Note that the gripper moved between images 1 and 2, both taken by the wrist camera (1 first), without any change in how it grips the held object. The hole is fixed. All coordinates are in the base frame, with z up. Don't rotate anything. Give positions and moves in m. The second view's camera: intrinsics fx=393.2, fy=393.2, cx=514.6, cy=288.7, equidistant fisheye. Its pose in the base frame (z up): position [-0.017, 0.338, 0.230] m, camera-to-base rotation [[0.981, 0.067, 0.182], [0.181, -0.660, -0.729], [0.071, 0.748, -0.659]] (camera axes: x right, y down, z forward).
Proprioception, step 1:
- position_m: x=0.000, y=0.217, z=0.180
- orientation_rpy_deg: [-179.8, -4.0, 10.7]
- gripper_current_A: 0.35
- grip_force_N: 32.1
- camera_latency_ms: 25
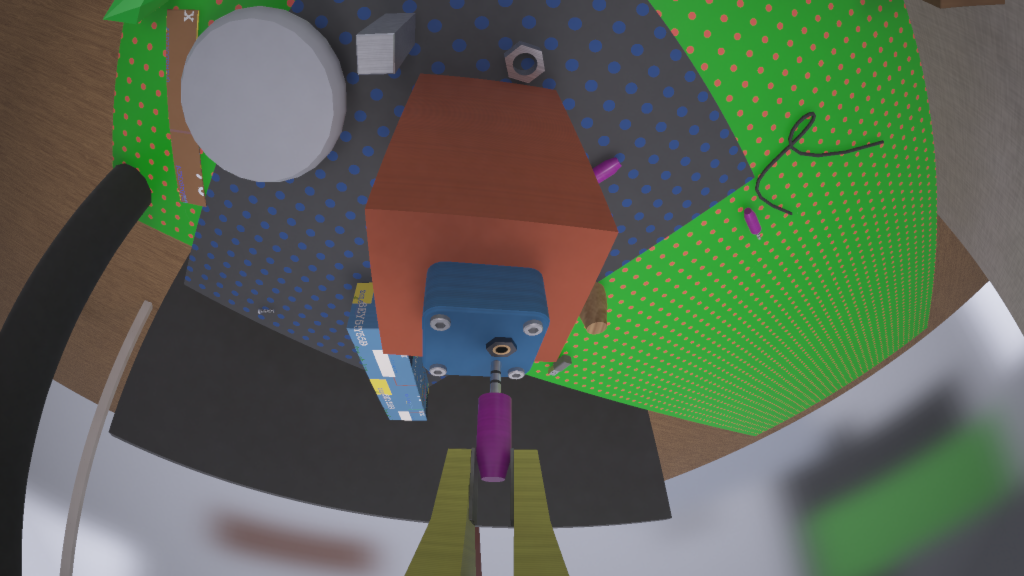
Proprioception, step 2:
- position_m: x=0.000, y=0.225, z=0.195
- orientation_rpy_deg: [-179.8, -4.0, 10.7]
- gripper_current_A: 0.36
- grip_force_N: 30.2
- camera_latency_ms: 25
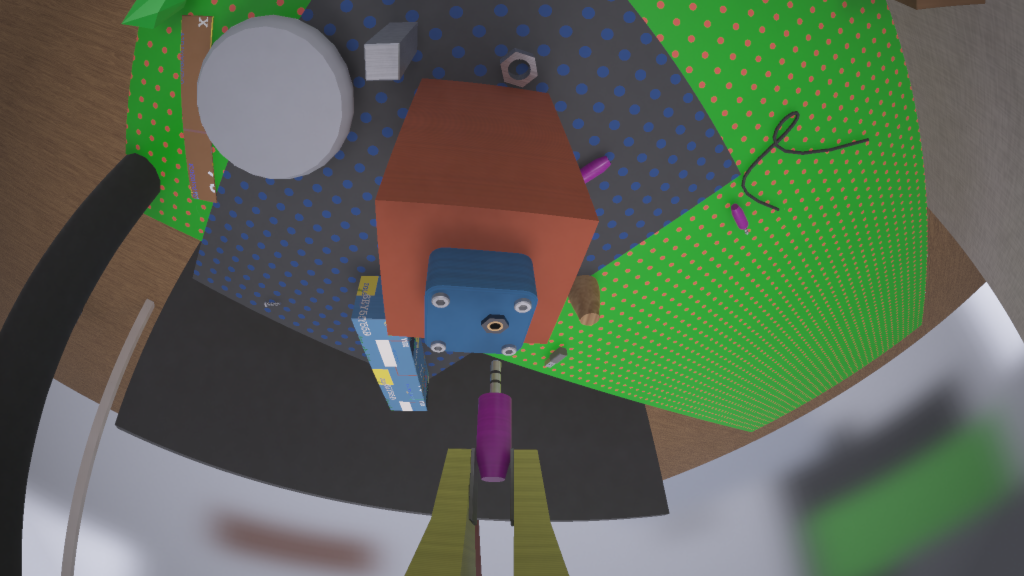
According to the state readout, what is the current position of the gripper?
x=0.000, y=0.225, z=0.195
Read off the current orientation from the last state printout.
[-179.8, -4.0, 10.7]
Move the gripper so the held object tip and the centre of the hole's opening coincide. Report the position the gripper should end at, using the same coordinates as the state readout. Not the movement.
x=0.000, y=0.224, z=0.180
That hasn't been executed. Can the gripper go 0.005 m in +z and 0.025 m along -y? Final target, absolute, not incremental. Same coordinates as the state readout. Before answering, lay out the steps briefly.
Now at x=0.000, y=0.225, z=0.195
Move by x=0.000, y=-0.025, z=0.005
x: 0.000 + 0.000 = 0.000
y: 0.225 - 0.025 = 0.200
z: 0.195 + 0.005 = 0.200
Answer: x=0.000, y=0.200, z=0.200
